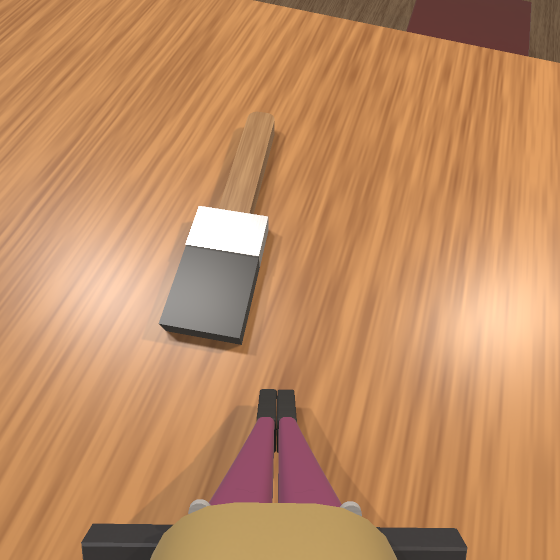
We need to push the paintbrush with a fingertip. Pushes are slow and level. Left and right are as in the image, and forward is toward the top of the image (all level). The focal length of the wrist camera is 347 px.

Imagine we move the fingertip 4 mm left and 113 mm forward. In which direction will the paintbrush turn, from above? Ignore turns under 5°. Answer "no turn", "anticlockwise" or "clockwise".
no turn
